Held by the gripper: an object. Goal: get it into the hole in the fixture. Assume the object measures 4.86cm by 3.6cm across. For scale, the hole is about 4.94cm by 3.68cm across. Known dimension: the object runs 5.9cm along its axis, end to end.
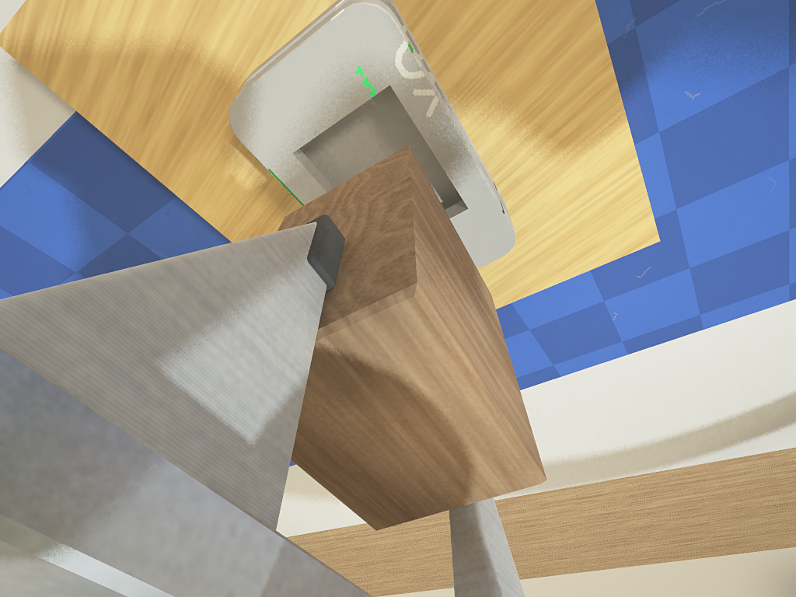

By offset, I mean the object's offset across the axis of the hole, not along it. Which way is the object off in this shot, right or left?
It's off to the right.
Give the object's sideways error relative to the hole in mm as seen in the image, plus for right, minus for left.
+2.4 mm
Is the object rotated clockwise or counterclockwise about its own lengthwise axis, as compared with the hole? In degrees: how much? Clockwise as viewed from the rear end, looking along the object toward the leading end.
3.3° clockwise
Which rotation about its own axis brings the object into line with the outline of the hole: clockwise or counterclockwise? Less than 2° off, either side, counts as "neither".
counterclockwise
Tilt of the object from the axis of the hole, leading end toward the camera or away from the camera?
away
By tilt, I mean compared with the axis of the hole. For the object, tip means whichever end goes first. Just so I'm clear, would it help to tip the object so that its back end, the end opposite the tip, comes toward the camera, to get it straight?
No
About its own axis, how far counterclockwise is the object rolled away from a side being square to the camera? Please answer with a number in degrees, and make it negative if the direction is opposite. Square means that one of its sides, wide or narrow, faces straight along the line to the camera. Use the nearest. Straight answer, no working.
31.1
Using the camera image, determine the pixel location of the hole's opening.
(385, 182)
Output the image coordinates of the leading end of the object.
(394, 256)
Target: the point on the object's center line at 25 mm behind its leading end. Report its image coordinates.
(393, 312)
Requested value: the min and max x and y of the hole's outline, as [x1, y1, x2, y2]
[292, 85, 468, 254]
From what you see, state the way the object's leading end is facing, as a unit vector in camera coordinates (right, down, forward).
[0.01, -0.58, 0.81]
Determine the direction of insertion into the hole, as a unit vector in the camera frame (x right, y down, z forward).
[-0.02, -0.71, 0.70]
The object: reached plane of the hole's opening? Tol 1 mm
no
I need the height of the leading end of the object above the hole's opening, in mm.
37.5
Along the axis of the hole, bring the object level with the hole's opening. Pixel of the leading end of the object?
(392, 183)
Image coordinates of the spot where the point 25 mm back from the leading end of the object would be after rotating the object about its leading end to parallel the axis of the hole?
(395, 326)
